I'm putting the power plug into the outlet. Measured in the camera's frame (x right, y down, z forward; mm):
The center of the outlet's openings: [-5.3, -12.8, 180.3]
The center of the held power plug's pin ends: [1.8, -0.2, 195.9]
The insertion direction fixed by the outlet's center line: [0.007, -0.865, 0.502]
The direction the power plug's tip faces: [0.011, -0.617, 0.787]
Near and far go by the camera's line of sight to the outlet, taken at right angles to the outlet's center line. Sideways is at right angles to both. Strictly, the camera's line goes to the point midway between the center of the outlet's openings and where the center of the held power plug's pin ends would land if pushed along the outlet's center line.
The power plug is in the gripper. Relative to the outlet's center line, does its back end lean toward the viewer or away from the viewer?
Toward

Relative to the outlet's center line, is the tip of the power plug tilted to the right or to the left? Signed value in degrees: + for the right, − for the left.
1

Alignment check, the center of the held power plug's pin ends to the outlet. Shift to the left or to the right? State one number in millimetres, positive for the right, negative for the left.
-7.4

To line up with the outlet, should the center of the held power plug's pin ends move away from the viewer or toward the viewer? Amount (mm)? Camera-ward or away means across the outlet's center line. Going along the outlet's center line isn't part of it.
Toward, 19.7 mm
